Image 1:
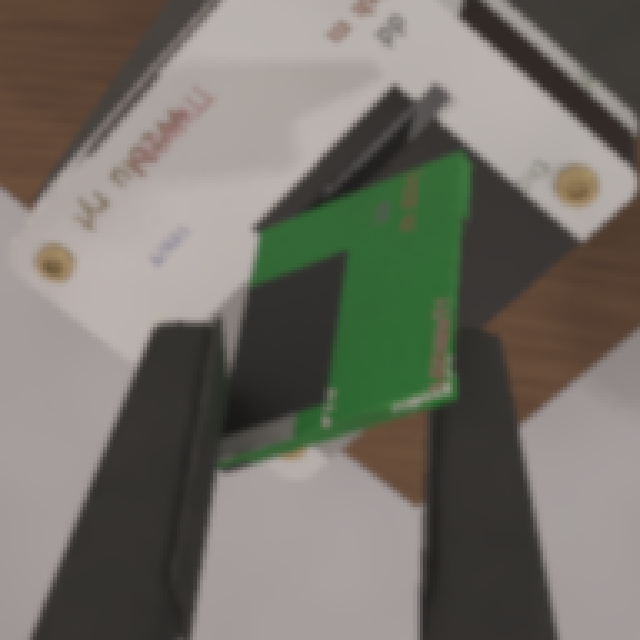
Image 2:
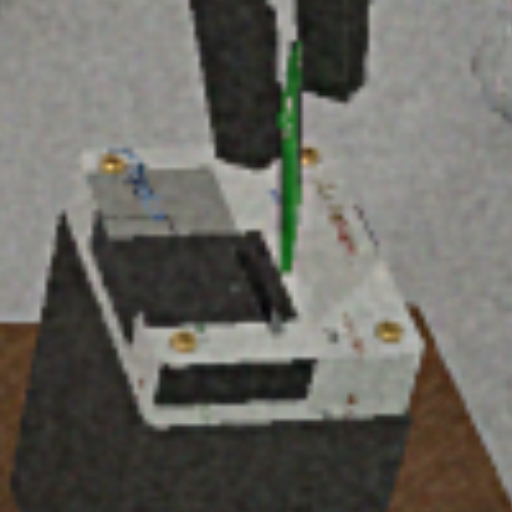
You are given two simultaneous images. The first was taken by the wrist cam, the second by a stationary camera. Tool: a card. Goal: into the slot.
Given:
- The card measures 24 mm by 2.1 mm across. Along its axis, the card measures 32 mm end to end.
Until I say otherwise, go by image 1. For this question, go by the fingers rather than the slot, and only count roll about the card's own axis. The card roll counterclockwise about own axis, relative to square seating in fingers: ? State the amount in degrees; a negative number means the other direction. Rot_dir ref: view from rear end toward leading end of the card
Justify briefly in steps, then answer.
Across its leading end, its midline runs from [265, 237] to [466, 156]
Square in the fingers, that would run from [246, 193] to [480, 203]
So it's rolled about 30° counterclockwise
Final answer: +30
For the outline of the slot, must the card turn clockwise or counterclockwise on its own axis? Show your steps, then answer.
Across its leading end, its midline runs from [265, 237] to [466, 156]
Matched to the slot, that would run from [292, 261] to [438, 129]
So it's rolled about 20° clockwise
Final answer: counterclockwise
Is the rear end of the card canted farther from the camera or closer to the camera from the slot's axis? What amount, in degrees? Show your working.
Leading end at [362, 198]
30 mm back along its center line: [331, 416]
If it were straight, that would be at [309, 367]
The difference has a component of 44.0 px farther from the camera
At about 9.05 px/mm, that's 44.0 / 9.05 = 4.9 mm
Its rear end leans asin(4.9 / 30) = 9° that way, so its leading end points closer to the camera
Final answer: 9° farther
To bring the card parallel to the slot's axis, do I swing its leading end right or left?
right
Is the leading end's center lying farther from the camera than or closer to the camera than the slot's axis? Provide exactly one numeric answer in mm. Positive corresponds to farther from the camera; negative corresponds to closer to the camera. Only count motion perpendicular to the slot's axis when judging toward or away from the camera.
-4.1
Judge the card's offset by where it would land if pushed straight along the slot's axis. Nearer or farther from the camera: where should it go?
farther
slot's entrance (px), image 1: [370, 164]
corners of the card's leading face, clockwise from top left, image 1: [259, 230], [461, 149], [471, 164], [270, 244]
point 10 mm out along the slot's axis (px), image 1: [356, 208]
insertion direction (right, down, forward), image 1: [0.18, -0.49, 0.85]
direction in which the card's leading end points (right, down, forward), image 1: [0.11, -0.65, 0.75]
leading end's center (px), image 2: [290, 236]
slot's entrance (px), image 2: [260, 288]
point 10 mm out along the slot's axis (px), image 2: [271, 243]
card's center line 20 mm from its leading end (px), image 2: [290, 138]
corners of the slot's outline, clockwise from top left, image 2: [234, 246], [249, 245], [287, 331], [272, 332]
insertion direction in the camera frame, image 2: [-0.02, 0.72, 0.70]
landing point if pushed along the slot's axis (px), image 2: [274, 301]
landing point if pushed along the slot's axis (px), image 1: [382, 134]
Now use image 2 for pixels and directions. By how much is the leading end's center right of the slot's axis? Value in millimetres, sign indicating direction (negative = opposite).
+2.9
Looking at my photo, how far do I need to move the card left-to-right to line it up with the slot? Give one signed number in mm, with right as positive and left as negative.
-2.9 mm
